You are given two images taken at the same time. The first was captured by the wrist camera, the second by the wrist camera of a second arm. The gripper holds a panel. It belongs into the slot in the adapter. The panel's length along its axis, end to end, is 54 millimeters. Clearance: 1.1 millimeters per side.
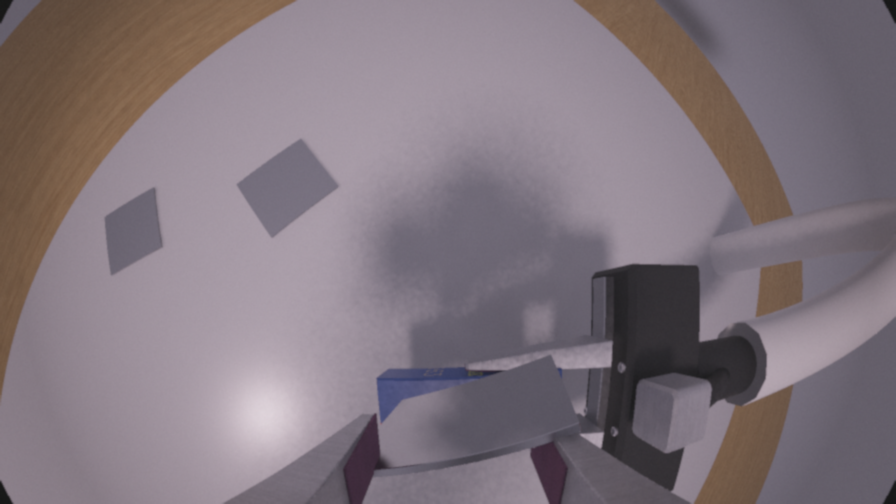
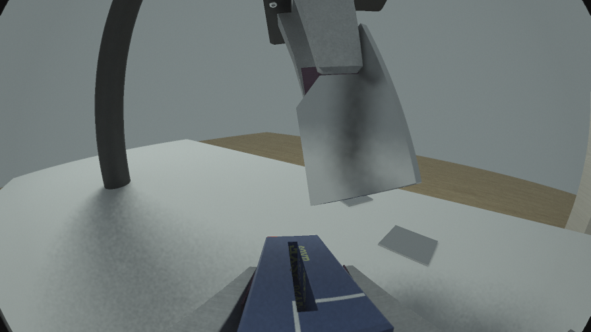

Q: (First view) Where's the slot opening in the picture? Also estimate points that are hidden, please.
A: [473, 408]
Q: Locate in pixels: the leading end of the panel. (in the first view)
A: [474, 383]
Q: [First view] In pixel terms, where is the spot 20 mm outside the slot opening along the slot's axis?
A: [472, 425]
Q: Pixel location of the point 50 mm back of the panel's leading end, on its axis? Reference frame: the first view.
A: [449, 455]
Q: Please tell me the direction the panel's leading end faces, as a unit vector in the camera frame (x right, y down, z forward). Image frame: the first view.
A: [0.20, 0.04, 0.98]
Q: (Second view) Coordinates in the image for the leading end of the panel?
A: [349, 199]
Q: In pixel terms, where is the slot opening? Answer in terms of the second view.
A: [297, 263]
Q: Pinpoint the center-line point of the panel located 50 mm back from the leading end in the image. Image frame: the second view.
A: [325, 80]
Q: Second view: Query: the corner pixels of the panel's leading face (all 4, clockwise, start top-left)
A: [310, 206], [415, 184], [421, 182], [315, 205]
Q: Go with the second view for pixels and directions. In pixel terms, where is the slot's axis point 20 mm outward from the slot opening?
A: [295, 210]
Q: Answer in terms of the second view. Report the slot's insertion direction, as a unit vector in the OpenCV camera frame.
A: [0.02, 0.99, -0.11]
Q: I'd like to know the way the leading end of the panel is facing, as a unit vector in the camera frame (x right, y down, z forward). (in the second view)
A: [0.13, 0.97, -0.21]
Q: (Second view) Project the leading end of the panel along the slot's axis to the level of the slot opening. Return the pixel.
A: [348, 260]
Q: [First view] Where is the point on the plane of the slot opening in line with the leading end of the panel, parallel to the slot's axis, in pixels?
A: [474, 370]
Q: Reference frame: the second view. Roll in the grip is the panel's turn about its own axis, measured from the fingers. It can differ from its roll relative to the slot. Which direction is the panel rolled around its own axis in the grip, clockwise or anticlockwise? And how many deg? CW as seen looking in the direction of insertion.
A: Anticlockwise, 21 degrees
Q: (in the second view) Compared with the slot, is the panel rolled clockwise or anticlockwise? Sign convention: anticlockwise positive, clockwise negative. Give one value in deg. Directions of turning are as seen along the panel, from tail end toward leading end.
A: 17
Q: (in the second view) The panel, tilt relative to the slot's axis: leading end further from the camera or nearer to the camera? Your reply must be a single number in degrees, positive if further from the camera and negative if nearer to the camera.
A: -5
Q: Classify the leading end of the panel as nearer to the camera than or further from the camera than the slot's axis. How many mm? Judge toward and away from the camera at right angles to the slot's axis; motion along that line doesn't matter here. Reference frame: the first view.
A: Nearer, 19 mm
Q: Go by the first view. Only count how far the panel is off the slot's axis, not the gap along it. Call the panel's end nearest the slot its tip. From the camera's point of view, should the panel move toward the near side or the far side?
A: Toward the far side.
